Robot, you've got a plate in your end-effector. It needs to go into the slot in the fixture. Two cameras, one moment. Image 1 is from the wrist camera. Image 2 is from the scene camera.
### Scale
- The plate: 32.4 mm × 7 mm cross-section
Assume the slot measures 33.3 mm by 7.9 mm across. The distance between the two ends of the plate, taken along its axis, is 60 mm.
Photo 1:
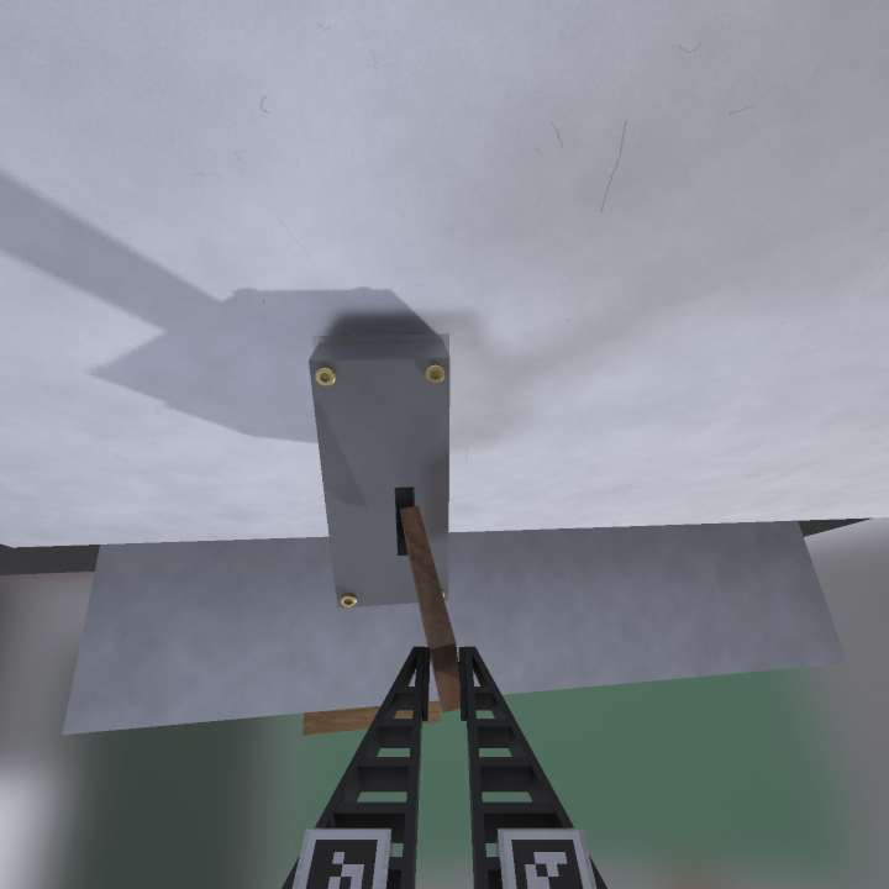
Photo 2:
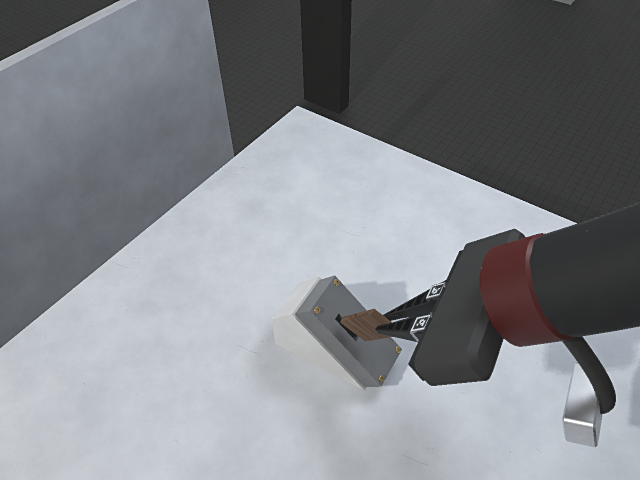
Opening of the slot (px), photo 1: (405, 522)
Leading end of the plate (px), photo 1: (414, 538)
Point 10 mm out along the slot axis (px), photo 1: (406, 536)
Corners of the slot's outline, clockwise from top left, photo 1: (394, 487), (414, 486), (416, 554), (397, 555)
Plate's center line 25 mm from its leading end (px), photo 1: (426, 587)
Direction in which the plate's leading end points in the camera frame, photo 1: [-0.21, -0.52, 0.83]
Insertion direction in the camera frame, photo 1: [-0.09, -0.42, 0.90]
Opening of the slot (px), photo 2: (347, 327)
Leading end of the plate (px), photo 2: (354, 329)
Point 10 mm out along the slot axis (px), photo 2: (353, 326)
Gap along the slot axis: 12.7 mm
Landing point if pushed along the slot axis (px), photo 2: (346, 330)
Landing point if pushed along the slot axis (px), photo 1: (413, 520)
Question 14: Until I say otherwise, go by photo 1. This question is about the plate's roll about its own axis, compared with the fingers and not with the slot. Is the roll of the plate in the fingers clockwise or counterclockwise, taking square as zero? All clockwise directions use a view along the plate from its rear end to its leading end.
Counterclockwise
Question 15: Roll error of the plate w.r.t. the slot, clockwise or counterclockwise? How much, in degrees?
6.6° counterclockwise
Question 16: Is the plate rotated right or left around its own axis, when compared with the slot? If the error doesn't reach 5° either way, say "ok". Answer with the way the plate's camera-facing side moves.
Left
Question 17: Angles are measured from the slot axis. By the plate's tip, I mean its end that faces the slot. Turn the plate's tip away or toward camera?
away
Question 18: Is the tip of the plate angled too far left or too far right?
Too far left
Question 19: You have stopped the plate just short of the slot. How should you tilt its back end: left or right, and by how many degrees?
Left, 6.9°
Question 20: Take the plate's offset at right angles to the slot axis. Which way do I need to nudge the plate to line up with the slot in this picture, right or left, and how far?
Left, 3.1 mm
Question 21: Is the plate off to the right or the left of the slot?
It's off to the right.
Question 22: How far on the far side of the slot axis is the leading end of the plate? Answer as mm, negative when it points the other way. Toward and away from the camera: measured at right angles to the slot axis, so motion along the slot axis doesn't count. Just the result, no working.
-0.7
